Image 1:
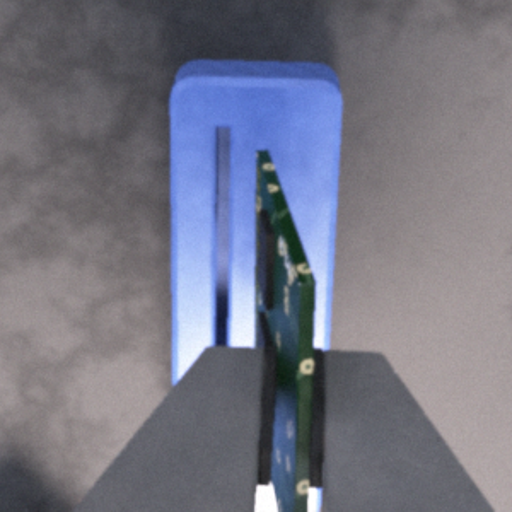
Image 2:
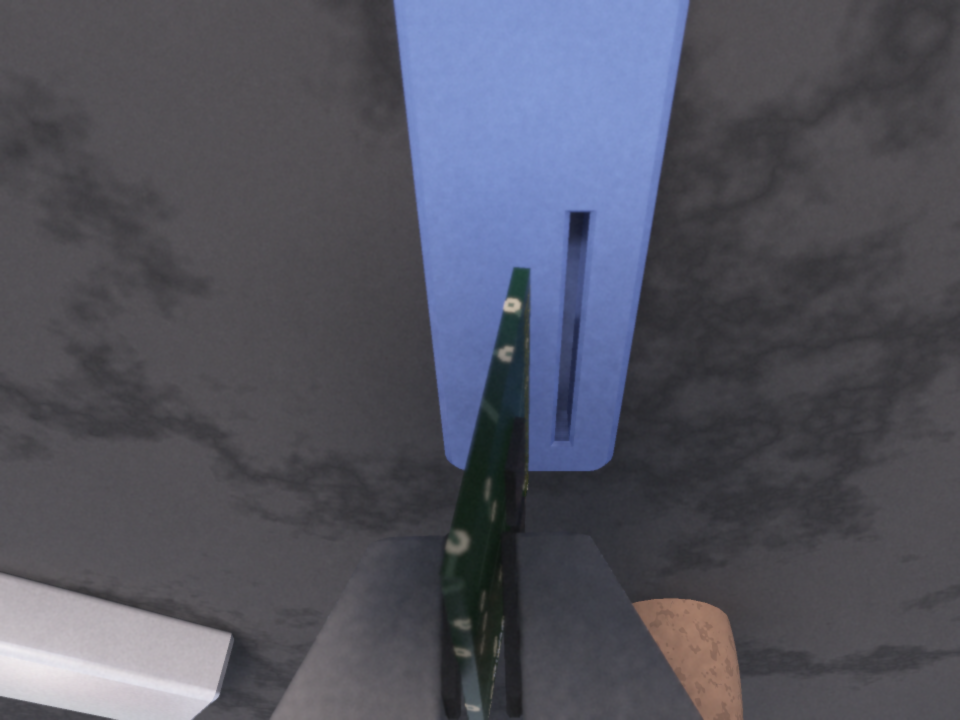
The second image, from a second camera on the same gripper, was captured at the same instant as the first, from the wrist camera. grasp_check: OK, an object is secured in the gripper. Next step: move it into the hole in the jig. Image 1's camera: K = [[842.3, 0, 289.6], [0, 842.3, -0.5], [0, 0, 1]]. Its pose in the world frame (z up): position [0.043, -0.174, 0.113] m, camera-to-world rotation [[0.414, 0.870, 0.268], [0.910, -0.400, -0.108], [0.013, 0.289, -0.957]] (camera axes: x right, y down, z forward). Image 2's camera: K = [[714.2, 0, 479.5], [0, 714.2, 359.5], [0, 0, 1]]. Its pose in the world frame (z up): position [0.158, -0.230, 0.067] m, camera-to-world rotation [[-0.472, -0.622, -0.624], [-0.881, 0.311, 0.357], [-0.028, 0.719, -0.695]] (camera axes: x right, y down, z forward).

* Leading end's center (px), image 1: (260, 273)
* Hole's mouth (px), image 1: (221, 246)
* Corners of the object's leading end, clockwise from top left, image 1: (255, 149), (267, 148), (264, 388), (253, 389)
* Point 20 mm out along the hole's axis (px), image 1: (211, 341)
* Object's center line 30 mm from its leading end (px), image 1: (302, 438)
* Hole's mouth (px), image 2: (569, 347)
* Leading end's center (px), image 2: (522, 391)
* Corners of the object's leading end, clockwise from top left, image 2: (513, 265), (531, 266), (528, 480), (516, 479)
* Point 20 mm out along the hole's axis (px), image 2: (581, 492)
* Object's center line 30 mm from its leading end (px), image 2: (469, 665)
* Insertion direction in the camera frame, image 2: [0.03, -0.72, 0.69]
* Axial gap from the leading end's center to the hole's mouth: 6.6 mm
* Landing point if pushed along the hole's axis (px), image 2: (521, 349)
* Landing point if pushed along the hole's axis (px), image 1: (261, 246)
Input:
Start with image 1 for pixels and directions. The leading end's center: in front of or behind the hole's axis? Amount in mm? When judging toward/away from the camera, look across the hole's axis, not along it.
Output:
In front, 0.5 mm
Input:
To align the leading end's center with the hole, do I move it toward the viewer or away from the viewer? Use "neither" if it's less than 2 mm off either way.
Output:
neither
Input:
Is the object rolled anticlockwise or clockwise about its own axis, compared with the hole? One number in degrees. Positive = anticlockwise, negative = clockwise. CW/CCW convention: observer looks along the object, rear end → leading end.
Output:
0
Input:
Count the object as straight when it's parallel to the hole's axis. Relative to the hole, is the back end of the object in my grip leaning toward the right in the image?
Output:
Yes
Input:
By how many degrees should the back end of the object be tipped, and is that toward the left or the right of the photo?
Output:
9°, toward the left.
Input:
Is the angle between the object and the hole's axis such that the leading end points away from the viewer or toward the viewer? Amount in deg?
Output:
Away, 3°
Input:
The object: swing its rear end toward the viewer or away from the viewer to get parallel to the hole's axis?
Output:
Away
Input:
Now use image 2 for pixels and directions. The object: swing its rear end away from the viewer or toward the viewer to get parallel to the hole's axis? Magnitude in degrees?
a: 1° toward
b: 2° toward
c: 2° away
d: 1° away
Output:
b
